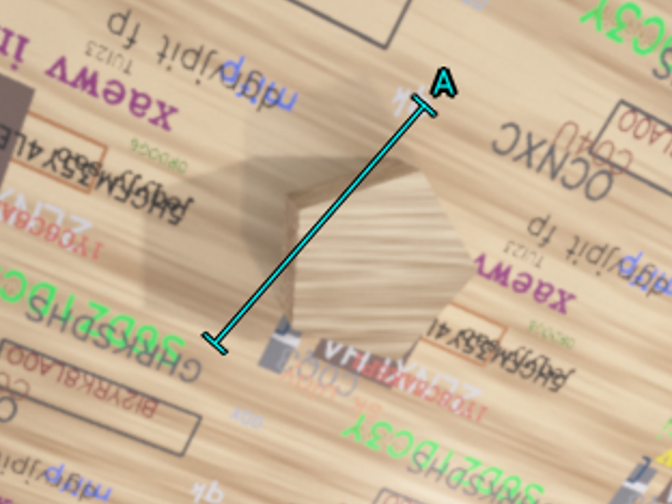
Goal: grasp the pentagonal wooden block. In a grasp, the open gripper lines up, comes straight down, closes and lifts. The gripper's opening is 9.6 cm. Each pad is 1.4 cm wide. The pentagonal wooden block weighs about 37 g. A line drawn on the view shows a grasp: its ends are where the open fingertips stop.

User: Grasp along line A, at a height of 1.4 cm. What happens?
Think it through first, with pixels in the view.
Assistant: Open fingertips: (214, 343) and (424, 105)
Way in: clear.
The fingers overlap it by 1.2 cm from their tips.
They meet a corner or a slope.
That's too steep for friction to hold.
Answer: It slips out as the fingers close.
